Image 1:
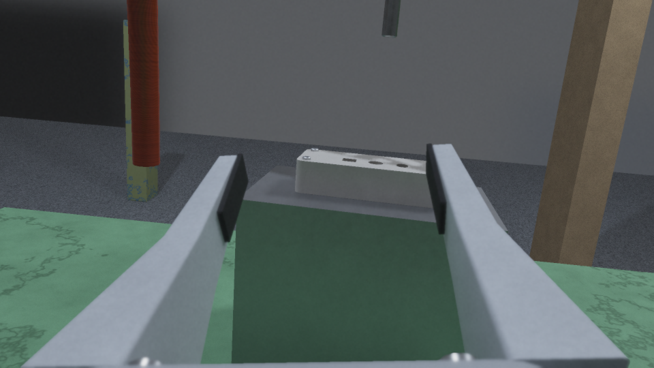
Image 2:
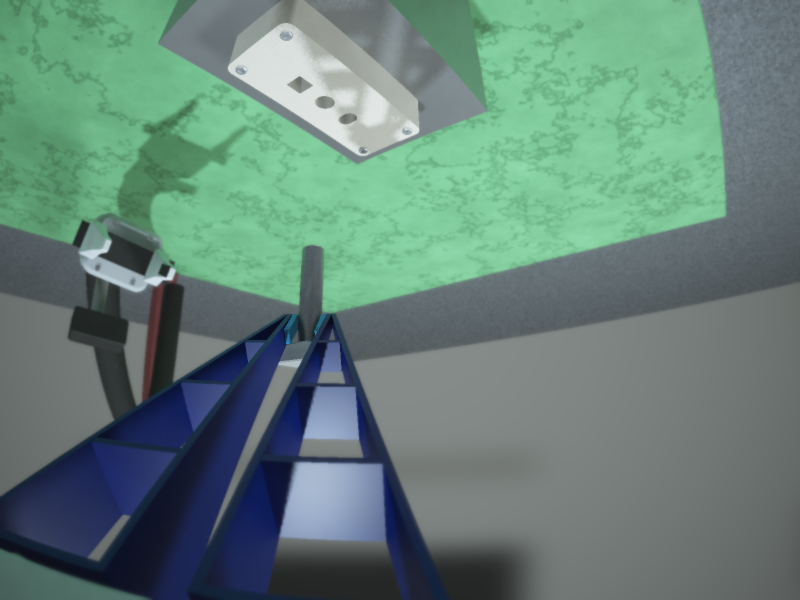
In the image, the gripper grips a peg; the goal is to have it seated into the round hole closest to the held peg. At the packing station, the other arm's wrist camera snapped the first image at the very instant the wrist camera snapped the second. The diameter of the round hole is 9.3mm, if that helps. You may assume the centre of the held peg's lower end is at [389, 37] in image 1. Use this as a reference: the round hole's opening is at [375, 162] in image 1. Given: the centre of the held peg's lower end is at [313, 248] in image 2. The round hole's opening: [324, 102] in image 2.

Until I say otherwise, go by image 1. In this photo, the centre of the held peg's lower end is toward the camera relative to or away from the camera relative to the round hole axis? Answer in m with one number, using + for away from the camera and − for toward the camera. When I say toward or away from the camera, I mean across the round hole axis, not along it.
-0.0001
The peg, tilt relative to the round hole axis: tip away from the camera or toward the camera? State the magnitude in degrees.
0°
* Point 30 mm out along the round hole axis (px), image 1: [380, 113]
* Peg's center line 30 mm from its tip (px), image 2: [310, 324]
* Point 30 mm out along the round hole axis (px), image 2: [319, 154]
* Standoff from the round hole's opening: 0.0733 m
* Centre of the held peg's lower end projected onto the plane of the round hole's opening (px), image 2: [324, 102]
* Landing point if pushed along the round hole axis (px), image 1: [375, 162]
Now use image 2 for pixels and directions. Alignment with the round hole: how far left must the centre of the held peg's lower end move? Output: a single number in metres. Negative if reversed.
0.0001
